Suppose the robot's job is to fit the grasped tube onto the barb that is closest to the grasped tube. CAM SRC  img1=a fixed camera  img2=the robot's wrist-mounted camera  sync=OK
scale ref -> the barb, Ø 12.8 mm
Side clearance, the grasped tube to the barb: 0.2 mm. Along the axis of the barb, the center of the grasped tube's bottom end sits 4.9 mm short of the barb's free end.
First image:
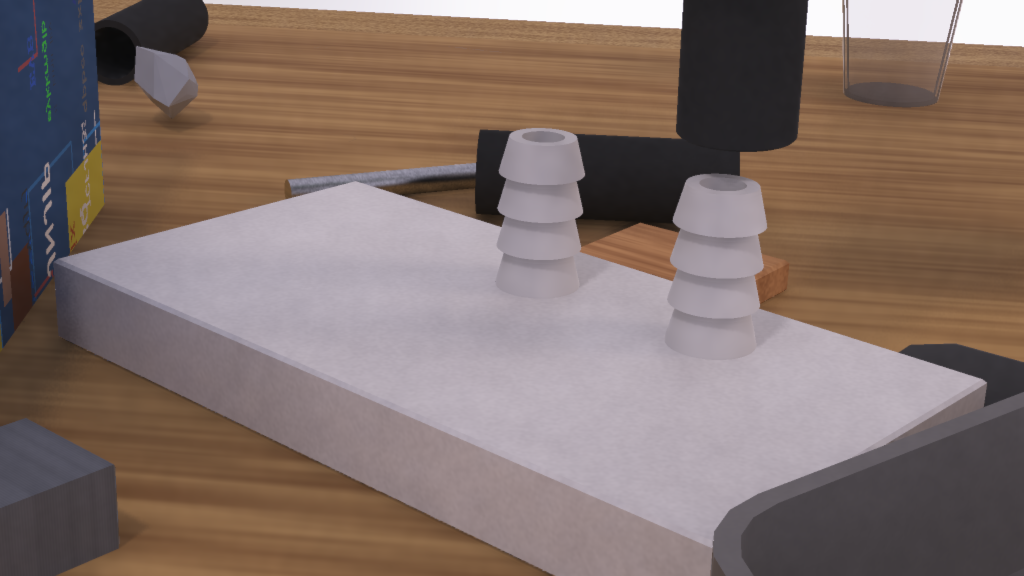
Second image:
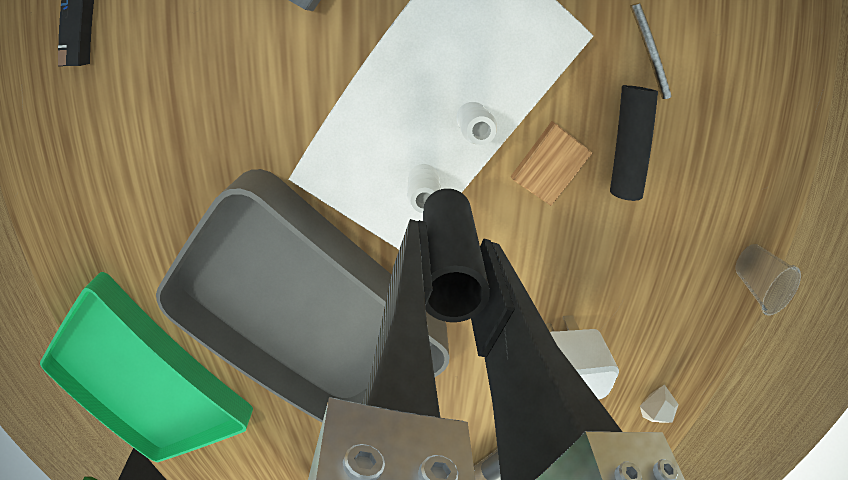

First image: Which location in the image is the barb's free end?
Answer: [723, 184]
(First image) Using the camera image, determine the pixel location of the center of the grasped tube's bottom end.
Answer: [736, 134]
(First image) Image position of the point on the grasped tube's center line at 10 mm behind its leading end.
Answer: [741, 63]
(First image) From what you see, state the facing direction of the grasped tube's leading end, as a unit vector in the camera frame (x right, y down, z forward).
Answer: [-0.01, 0.93, 0.37]
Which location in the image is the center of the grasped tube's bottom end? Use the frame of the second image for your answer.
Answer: [447, 210]
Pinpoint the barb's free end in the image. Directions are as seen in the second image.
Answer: [424, 200]
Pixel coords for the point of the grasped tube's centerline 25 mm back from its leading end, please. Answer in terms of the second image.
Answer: [450, 244]
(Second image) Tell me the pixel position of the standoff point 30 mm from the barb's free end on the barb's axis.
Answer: [426, 241]
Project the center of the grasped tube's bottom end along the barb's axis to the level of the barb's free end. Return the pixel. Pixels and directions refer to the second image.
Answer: [446, 204]
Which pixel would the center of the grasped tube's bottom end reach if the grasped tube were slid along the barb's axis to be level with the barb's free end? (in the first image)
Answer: [733, 169]
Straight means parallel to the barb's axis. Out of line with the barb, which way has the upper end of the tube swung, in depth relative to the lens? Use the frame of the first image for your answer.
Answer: Toward the lens
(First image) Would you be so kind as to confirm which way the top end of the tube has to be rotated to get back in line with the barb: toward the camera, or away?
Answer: Away
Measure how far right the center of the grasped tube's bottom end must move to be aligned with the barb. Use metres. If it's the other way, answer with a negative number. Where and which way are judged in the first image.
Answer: -0.001
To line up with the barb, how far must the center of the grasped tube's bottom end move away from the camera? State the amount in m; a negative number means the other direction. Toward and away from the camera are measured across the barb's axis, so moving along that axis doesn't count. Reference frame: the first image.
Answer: -0.008
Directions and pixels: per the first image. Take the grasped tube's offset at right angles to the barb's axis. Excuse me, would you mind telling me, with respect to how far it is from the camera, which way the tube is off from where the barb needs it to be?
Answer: Too far from the camera
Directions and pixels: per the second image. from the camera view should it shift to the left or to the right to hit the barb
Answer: to the left
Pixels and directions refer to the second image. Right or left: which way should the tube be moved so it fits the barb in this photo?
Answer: left
